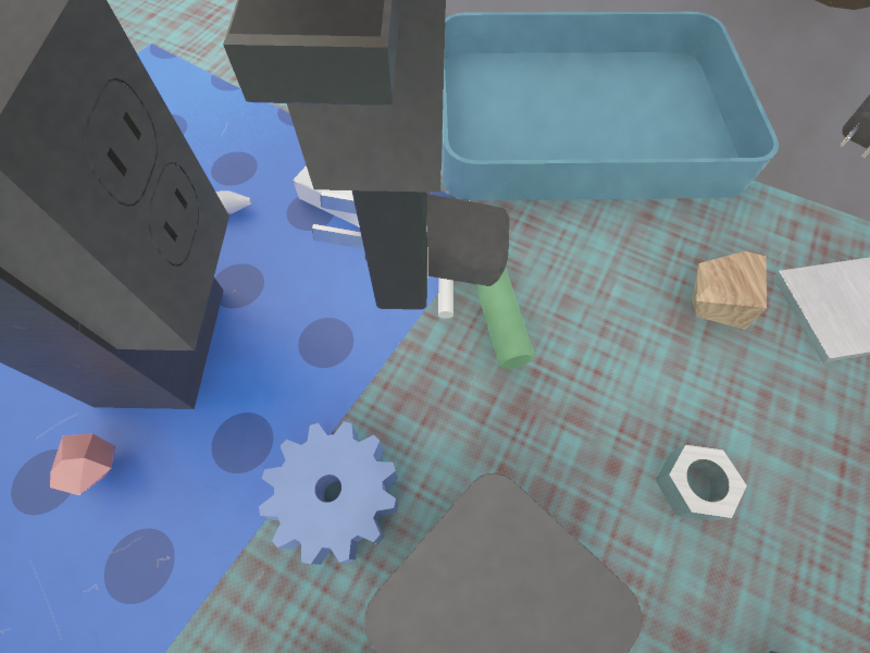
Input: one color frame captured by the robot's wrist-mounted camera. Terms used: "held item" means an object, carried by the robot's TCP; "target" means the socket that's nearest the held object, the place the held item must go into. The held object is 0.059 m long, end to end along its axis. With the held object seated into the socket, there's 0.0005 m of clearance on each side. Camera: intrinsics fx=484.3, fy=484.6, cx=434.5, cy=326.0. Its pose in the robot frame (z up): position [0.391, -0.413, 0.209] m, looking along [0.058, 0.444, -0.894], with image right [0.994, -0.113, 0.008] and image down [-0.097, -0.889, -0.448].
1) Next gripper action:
Swing the object's tail end 9° up in the image and 5° closer to the camera, pivoting on its tip. Shift the object 1 mm down in the image and 1 mm closer to the camera. Then slide it straight in.

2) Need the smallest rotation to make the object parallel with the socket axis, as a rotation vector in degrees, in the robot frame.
[-1, -9, 4]

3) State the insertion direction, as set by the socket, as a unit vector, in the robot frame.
[-0.99, 0.13, 0.00]

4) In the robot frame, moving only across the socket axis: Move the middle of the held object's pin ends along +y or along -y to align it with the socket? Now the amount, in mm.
-y, 1 mm
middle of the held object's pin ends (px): (316, 215)
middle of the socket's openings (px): (176, 214)
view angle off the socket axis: 62°
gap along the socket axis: 43 mm
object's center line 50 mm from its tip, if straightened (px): (479, 218)
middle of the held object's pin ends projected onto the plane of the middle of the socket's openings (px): (177, 213)
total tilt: 10°
